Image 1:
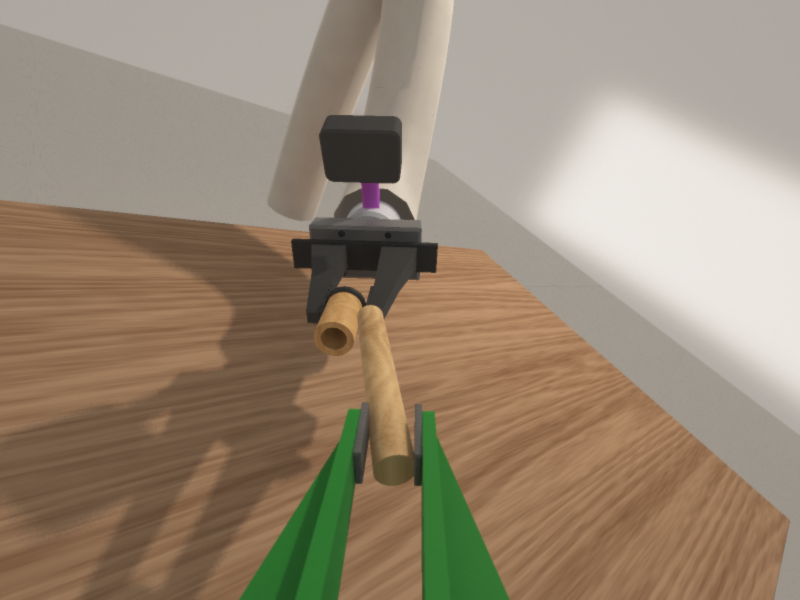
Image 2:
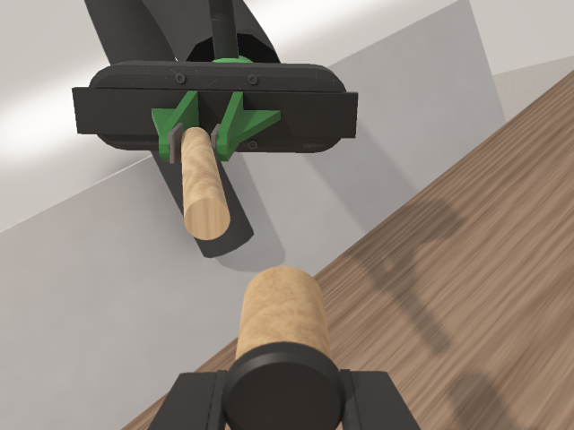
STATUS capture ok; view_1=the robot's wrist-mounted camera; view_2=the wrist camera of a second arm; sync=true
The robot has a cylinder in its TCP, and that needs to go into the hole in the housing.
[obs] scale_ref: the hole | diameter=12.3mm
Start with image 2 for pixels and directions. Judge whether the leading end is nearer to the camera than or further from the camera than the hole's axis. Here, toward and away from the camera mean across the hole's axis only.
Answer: nearer
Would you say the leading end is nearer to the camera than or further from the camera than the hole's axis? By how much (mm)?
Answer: nearer, 14.7 mm
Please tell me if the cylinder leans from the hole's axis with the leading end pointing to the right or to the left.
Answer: right
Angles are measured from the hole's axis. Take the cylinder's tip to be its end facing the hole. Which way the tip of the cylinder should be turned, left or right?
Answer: It should be turned to the left.
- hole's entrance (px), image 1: [333, 339]
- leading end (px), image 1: [370, 316]
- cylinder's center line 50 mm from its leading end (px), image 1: [382, 393]
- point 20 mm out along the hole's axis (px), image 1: [324, 365]
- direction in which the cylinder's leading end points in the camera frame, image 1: [-0.15, -0.45, 0.88]
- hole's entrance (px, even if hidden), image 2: [283, 301]
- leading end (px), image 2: [207, 219]
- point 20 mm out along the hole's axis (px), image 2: [283, 263]
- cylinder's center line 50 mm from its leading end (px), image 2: [198, 162]
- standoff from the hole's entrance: 8.5 mm
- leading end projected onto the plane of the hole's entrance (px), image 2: [202, 233]
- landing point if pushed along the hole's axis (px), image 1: [372, 307]
